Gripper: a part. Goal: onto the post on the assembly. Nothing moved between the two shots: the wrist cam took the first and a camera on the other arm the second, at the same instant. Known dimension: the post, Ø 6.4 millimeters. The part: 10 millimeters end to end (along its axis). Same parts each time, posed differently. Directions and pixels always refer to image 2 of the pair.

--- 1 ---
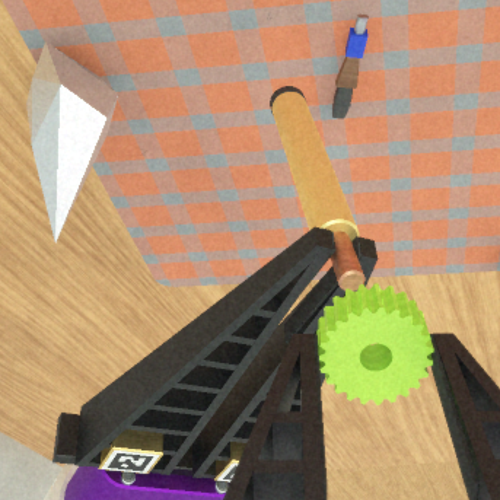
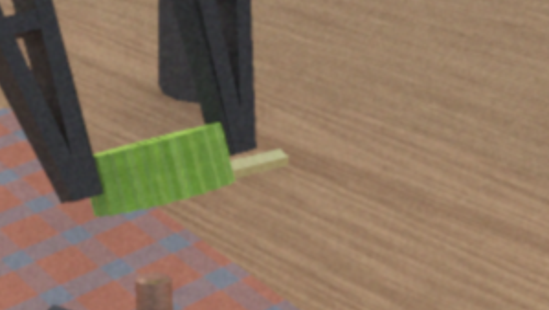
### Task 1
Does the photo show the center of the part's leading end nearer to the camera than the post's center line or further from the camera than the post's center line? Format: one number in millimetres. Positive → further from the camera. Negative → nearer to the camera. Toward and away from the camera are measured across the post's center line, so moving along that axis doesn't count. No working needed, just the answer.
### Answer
-1.9
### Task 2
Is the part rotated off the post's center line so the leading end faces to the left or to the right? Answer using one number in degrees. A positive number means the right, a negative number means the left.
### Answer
12
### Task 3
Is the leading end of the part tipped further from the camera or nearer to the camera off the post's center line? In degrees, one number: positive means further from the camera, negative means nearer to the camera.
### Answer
-4

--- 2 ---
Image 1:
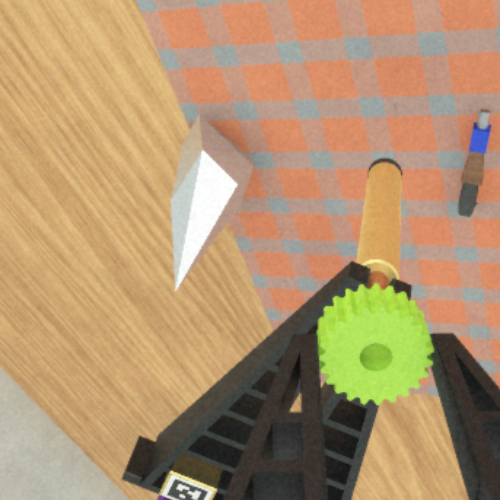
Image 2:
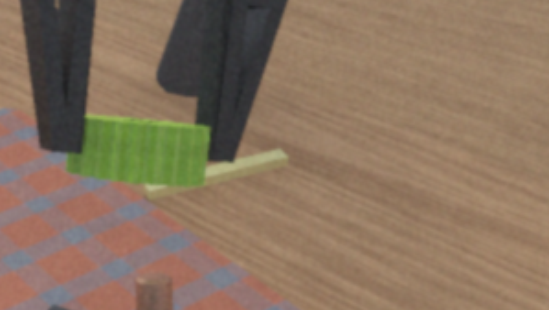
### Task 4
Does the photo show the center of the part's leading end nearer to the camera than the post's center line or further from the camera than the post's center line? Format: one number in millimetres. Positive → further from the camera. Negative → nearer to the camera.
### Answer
4.8
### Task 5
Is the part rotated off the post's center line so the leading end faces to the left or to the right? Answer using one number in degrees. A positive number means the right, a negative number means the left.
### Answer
-8
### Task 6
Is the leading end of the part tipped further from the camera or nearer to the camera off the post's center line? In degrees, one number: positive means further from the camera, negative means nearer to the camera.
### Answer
-3

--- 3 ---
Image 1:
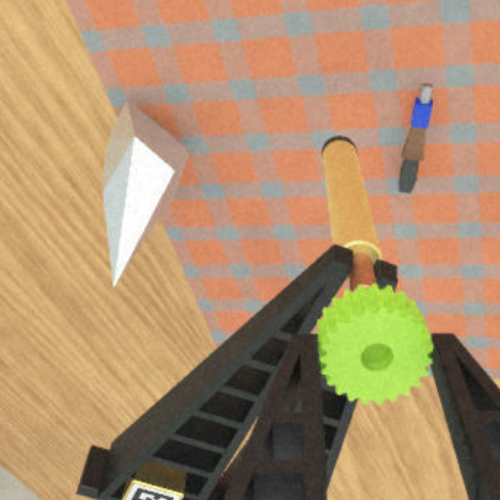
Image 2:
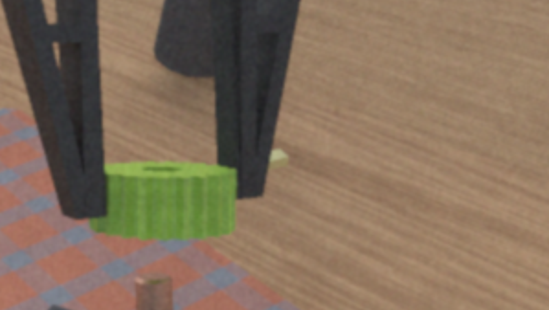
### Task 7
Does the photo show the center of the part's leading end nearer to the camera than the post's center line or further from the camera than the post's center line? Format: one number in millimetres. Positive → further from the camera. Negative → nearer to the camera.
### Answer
-2.7
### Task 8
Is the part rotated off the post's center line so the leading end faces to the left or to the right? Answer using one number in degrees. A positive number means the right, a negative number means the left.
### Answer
-3
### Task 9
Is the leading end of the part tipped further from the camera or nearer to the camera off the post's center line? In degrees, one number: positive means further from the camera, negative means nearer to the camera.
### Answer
-1

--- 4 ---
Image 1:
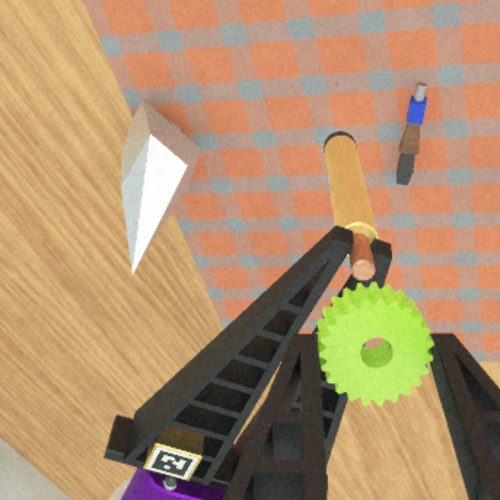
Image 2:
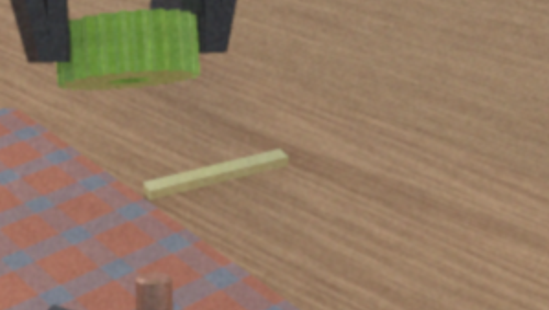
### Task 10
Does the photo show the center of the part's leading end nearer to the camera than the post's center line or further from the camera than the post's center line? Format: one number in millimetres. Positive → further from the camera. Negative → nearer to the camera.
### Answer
1.8
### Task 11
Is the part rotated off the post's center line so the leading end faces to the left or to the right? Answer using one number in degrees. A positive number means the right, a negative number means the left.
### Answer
2
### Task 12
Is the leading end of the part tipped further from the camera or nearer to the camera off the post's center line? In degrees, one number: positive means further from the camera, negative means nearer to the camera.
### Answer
-9

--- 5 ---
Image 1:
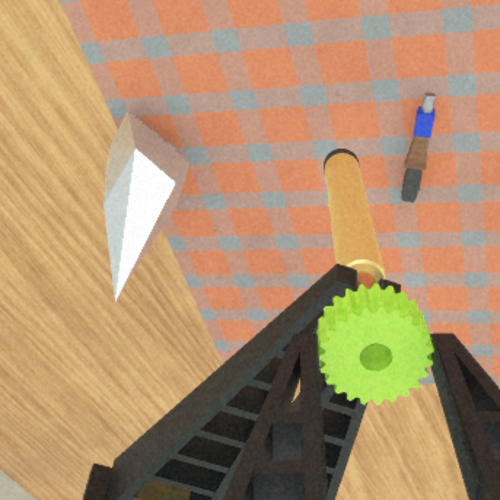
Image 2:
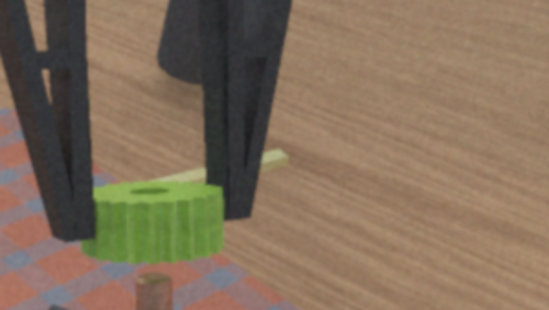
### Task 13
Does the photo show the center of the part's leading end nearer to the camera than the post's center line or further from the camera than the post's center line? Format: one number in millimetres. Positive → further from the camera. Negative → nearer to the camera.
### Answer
0.0
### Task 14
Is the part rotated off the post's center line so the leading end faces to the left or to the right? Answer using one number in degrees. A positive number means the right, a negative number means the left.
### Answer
0
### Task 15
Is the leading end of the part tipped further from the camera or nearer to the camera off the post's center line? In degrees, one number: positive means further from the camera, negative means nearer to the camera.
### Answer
0

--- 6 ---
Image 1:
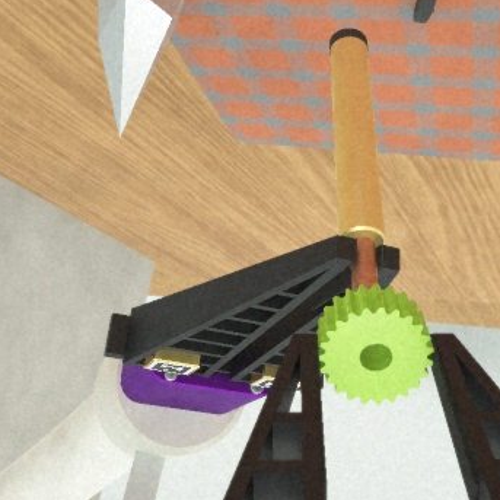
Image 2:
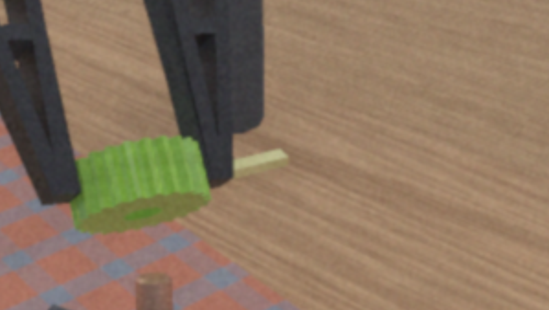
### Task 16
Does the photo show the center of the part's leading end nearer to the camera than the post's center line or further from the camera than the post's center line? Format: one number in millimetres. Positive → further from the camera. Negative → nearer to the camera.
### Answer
3.2
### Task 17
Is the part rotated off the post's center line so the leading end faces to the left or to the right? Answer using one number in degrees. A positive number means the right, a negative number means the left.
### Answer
11
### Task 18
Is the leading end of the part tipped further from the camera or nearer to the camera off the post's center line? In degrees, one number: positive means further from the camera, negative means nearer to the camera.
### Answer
-23
